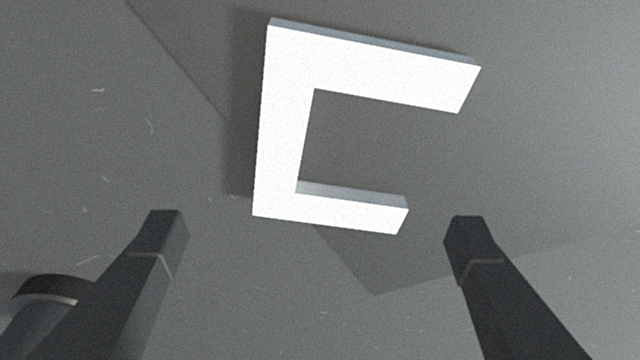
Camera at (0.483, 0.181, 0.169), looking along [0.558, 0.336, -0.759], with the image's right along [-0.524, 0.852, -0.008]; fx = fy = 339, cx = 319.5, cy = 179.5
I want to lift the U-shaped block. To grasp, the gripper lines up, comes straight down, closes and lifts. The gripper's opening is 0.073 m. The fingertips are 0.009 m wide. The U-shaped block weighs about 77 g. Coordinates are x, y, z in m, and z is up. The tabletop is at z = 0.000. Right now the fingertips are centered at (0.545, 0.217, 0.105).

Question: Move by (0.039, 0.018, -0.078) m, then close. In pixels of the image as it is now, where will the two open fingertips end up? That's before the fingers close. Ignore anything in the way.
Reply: (242, 167) and (378, 170)

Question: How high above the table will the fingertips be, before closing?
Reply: 0.027 m

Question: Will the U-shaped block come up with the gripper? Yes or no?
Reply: No
